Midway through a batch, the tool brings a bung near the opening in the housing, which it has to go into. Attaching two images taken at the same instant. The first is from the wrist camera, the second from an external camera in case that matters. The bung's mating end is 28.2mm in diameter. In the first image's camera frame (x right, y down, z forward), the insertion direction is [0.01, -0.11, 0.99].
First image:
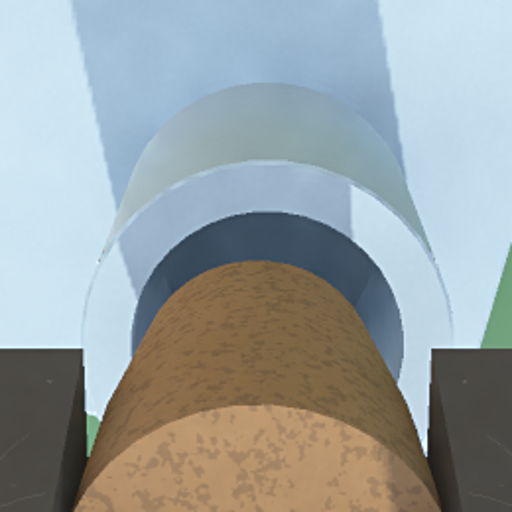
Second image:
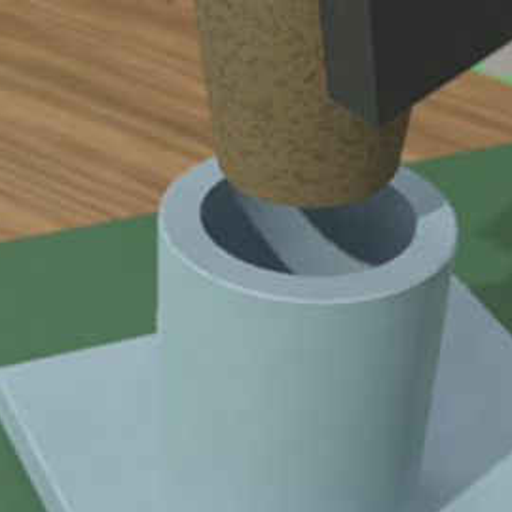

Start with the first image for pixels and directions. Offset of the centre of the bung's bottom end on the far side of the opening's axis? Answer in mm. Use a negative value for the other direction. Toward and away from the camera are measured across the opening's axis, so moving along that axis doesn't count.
0
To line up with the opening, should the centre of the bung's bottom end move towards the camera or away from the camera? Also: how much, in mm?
0 mm
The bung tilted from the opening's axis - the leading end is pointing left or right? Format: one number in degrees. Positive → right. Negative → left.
0
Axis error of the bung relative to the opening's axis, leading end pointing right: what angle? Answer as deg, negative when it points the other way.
0
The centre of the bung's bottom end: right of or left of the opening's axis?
Left
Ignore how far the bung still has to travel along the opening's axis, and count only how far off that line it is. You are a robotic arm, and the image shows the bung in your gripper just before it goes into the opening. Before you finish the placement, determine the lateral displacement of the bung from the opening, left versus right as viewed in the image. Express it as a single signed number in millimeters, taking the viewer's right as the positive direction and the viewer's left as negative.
-1 mm
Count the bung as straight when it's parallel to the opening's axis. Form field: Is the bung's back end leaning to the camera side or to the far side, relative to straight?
The back end leans 3° to the far side.
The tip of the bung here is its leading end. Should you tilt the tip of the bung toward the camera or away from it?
away
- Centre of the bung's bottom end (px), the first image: (257, 372)
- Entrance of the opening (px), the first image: (267, 344)
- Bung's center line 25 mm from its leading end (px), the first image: (257, 497)
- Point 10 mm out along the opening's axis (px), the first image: (267, 379)
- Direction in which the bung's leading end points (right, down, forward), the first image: [0.00, -0.17, 0.99]
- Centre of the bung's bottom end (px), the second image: (308, 156)
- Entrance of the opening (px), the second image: (308, 215)
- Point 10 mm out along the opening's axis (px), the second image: (314, 146)
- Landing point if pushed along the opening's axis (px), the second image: (303, 212)
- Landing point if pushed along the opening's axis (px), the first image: (257, 344)
